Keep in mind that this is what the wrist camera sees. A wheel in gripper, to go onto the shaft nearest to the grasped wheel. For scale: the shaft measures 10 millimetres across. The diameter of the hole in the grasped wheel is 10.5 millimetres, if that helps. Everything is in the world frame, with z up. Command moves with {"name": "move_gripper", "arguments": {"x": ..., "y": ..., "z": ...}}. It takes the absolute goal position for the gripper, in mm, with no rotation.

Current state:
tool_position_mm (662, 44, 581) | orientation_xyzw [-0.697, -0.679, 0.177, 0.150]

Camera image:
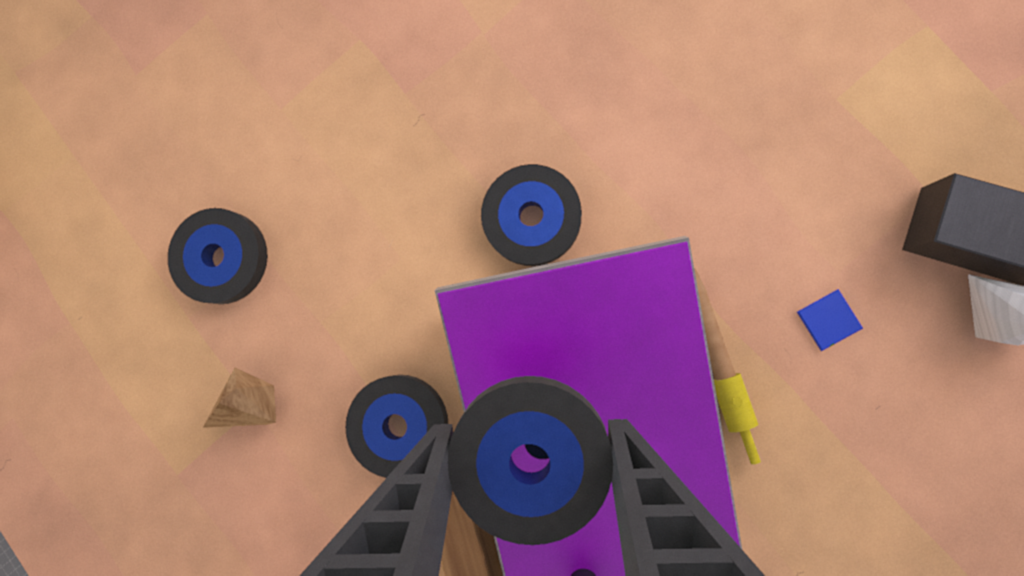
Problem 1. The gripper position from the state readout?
(662, 44, 581)
